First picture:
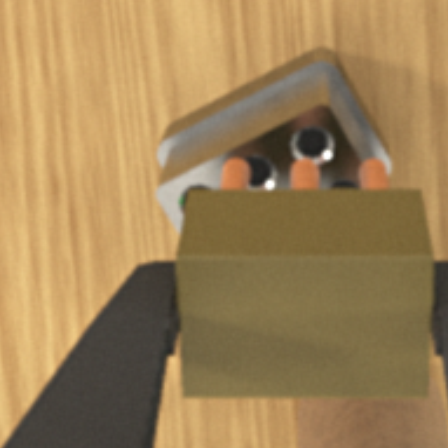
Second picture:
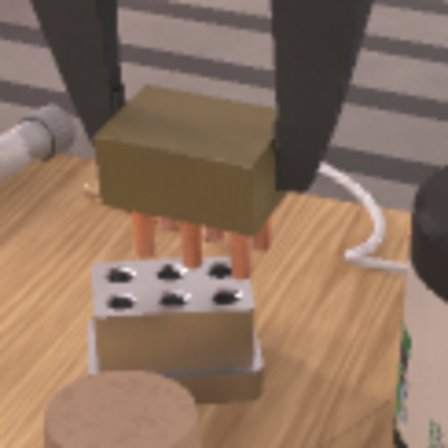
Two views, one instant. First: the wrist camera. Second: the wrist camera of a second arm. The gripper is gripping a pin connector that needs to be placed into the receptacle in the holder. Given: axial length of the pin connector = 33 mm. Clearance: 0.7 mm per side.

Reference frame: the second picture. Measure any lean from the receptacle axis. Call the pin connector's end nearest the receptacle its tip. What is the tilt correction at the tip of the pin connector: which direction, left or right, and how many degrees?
Left, 2°

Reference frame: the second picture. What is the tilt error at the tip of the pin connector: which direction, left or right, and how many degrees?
Right, 2°

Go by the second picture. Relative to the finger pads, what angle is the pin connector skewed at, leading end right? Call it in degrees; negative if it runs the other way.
0

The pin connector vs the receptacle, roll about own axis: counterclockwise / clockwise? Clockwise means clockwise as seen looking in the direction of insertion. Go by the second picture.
clockwise

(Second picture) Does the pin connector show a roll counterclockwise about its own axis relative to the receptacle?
no

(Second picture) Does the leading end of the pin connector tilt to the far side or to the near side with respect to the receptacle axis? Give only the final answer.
far side

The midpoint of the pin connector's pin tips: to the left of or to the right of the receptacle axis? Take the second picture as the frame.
right

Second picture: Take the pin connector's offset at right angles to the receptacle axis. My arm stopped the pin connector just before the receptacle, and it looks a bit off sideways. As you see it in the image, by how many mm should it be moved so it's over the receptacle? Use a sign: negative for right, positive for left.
+7.7 mm

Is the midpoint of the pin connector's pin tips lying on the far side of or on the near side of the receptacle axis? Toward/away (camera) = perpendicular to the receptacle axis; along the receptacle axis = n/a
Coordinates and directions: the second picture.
far side

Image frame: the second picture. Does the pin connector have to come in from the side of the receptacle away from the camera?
Yes
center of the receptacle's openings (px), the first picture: (271, 200)
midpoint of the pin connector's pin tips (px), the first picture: (304, 200)
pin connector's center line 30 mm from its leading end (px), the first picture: (304, 316)
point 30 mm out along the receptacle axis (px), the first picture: (264, 294)
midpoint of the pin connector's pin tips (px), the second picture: (203, 249)
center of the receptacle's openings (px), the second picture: (171, 285)
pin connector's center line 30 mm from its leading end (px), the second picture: (196, 134)
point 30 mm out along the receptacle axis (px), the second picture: (167, 168)
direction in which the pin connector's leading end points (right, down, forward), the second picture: [0.01, 0.76, 0.65]
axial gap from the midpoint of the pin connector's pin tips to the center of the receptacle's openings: 8.6 mm
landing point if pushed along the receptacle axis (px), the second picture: (204, 281)
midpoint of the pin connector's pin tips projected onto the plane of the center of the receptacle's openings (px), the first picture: (305, 177)
